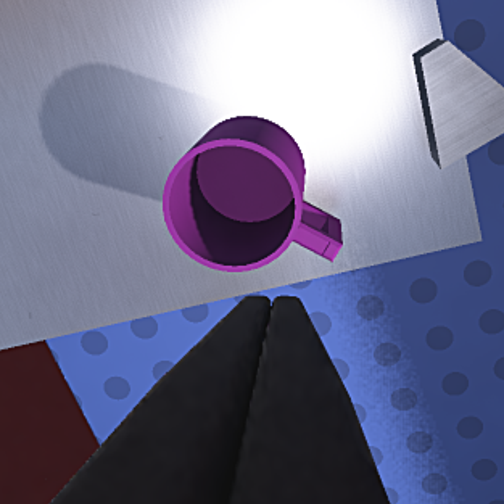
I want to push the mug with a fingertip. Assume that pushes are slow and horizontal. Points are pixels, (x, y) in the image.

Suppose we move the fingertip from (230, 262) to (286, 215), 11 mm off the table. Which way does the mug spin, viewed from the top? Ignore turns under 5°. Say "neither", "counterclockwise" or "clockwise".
counterclockwise
